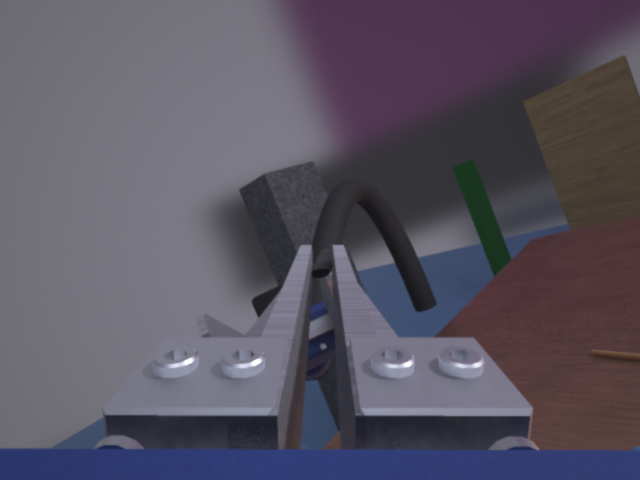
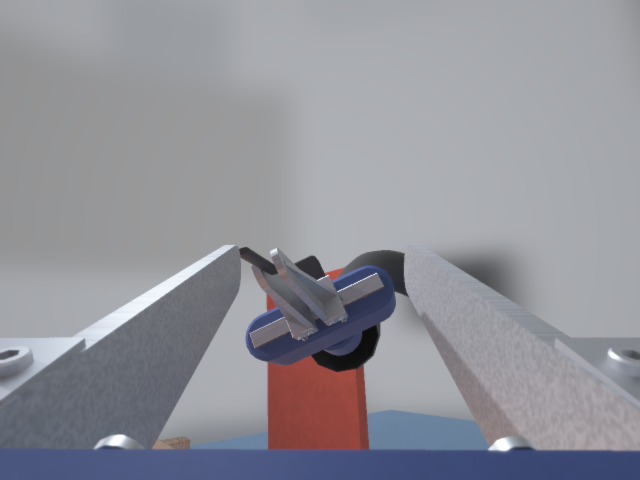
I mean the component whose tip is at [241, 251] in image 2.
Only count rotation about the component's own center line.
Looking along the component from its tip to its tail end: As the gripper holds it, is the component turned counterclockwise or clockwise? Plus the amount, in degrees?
clockwise, 10°
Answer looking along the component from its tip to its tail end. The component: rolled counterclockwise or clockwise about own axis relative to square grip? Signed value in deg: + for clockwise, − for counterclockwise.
10
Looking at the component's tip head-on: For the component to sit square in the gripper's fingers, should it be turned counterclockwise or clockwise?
counterclockwise
